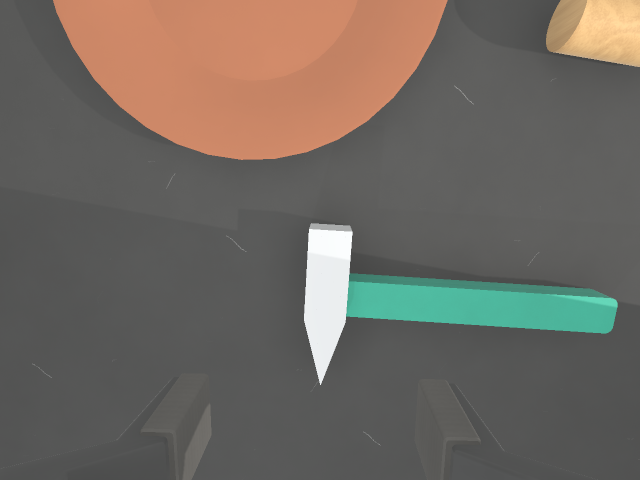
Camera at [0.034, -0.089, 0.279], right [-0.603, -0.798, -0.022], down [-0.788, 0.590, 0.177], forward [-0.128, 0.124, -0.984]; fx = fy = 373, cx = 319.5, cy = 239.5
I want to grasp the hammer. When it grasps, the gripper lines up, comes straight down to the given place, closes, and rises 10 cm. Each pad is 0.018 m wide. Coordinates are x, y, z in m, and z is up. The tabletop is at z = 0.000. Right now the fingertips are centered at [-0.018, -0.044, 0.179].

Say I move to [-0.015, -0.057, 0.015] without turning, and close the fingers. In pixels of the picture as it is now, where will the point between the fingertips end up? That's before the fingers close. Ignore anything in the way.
[333, 254]

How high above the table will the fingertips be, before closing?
0.015 m

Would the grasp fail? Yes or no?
No
